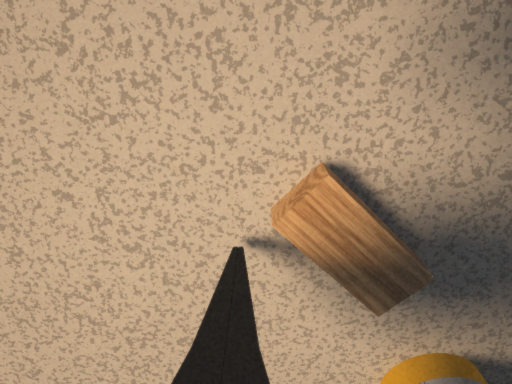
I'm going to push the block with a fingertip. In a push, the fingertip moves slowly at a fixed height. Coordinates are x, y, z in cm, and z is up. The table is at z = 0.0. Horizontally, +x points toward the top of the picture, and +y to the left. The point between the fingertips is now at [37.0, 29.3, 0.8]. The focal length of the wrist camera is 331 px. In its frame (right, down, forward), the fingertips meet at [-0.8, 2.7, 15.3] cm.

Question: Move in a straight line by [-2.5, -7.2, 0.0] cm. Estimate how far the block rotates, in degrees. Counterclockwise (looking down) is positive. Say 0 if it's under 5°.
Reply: 14

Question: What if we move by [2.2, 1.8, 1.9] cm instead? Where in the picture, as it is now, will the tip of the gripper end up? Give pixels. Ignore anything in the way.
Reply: [187, 228]
